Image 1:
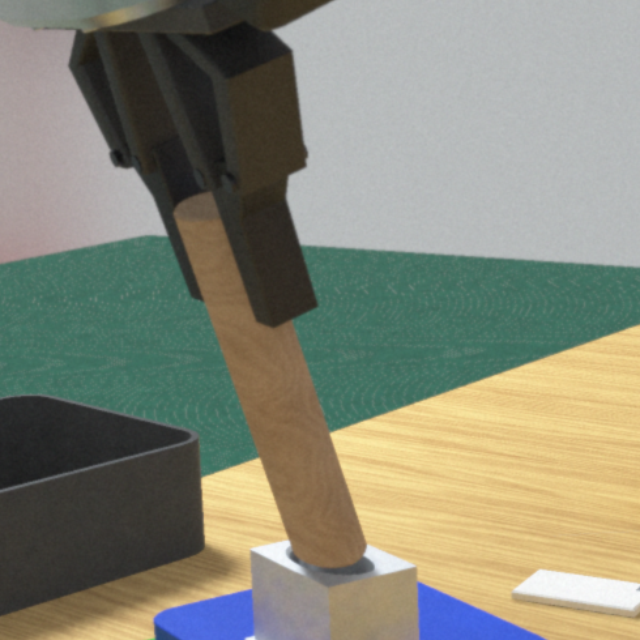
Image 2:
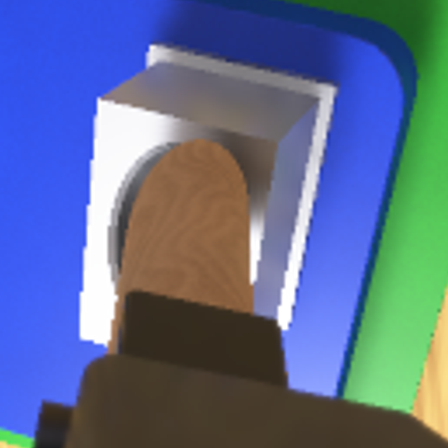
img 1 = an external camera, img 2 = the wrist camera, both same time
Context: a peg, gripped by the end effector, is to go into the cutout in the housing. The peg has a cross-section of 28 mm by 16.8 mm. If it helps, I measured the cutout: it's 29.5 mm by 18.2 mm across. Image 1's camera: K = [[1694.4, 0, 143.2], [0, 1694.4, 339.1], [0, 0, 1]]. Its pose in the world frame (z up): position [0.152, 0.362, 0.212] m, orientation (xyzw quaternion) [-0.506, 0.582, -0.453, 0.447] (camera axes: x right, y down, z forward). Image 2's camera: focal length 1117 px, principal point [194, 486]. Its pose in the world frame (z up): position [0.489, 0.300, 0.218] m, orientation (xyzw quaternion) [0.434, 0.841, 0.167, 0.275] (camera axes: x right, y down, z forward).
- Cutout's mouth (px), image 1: [331, 557]
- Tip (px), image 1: [329, 547]
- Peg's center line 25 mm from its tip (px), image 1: [300, 462]
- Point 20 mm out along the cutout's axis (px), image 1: [328, 483]
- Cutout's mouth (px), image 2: [170, 247]
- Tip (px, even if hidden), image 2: [186, 233]
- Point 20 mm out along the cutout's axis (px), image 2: [120, 299]
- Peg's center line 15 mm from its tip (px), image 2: [183, 279]
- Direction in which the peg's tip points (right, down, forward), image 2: [0.02, -0.59, 0.81]
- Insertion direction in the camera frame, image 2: [0.32, -0.52, 0.79]
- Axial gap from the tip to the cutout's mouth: 5 mm
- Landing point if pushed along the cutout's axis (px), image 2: [197, 222]
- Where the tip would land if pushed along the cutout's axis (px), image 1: [330, 564]

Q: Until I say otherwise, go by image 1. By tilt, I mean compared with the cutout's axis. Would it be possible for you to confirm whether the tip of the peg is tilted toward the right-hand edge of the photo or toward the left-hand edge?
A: It is tilted toward the right-hand edge.

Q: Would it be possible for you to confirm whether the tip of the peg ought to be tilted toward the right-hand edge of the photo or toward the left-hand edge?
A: It ought to be tilted toward the left-hand edge.

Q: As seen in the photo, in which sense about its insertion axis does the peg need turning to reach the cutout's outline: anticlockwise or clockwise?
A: anticlockwise

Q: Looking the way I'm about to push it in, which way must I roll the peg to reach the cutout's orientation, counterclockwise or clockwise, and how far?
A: Counterclockwise, 5°.

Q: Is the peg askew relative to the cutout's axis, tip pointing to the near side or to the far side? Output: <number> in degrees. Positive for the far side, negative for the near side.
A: 9

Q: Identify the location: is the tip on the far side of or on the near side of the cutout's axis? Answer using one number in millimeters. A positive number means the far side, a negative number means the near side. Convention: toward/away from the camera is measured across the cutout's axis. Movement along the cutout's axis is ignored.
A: -6

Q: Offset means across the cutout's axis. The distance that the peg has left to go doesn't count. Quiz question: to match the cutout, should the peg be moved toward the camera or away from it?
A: Away from it

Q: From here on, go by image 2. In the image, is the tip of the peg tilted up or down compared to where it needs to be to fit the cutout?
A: up

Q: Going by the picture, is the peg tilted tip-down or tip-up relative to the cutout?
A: tip-up
